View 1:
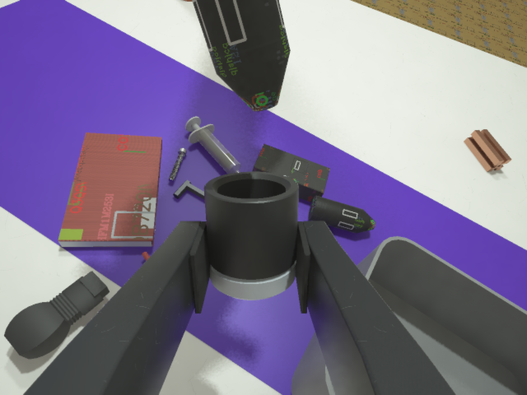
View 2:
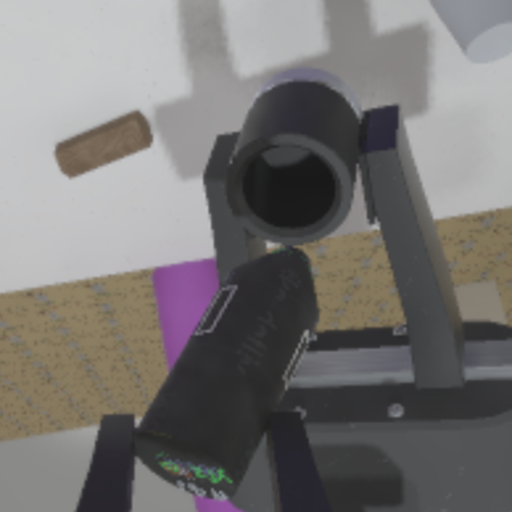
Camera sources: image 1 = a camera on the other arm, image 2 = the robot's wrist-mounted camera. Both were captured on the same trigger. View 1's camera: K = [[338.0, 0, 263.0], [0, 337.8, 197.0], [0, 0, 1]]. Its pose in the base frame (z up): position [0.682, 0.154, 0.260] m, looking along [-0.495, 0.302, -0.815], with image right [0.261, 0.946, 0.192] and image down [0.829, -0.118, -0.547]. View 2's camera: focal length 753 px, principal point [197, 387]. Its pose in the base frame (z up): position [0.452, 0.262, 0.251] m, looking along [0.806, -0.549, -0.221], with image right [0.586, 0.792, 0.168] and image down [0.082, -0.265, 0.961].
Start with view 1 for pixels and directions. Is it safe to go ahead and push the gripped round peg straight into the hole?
Not yet. Tilt the gripped round peg's back end 16 degrees to the right and 6 degrees further from the camera, pivoting on its tip. Shift the gripped round peg 5 mm to the left and 1 mm further from the camera. Then guide it straight in.
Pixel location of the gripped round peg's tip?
[265, 107]
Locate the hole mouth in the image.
[251, 184]
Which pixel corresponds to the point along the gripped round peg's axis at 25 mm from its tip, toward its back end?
[242, 23]
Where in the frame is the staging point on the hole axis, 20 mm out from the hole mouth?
[250, 127]
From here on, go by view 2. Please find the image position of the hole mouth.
[287, 193]
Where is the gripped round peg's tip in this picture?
[293, 258]
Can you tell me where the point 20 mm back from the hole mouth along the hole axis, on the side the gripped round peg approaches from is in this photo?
[276, 239]
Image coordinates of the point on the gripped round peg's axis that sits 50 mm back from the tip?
[202, 430]
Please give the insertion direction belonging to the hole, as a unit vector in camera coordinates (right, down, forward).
[0.22, -0.72, 0.66]
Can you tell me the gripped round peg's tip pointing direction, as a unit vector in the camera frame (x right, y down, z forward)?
[0.43, -0.77, 0.46]
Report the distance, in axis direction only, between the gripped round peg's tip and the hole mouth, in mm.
27 mm
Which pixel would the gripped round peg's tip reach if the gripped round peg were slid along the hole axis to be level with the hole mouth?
[307, 195]
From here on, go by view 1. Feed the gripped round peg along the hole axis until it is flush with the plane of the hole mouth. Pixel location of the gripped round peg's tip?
[265, 185]
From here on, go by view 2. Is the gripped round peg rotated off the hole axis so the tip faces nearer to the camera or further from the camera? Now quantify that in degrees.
nearer, 12 degrees
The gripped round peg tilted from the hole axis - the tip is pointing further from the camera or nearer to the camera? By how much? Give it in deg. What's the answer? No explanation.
nearer, 12 degrees
